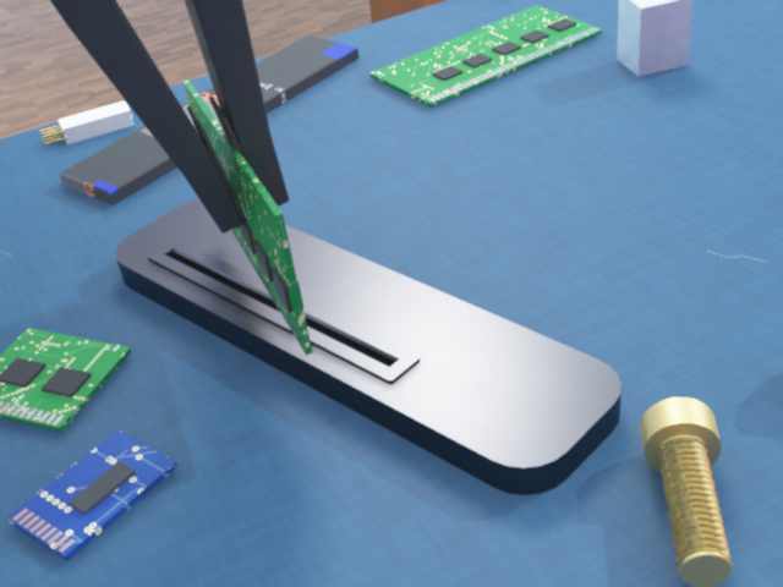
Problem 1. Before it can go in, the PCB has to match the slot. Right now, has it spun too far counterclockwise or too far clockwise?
clockwise
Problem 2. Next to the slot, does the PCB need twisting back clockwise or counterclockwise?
counterclockwise
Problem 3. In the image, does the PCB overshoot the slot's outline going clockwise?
Yes.
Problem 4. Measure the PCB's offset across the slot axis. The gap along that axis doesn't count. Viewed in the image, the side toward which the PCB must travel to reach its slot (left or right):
Right
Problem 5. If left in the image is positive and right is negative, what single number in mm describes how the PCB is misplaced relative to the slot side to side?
+2 mm
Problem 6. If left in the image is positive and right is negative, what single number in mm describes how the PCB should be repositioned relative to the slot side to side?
-2 mm
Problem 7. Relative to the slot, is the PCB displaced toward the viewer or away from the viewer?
Away from the viewer
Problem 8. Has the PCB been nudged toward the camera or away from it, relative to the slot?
Away from it
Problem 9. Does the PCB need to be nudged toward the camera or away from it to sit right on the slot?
Toward it
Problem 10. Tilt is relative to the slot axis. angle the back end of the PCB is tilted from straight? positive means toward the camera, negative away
-2°
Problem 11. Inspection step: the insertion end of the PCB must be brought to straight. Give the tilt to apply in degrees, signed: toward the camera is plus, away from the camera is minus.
-2°
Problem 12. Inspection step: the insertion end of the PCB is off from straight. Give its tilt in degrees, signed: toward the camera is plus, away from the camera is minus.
2°
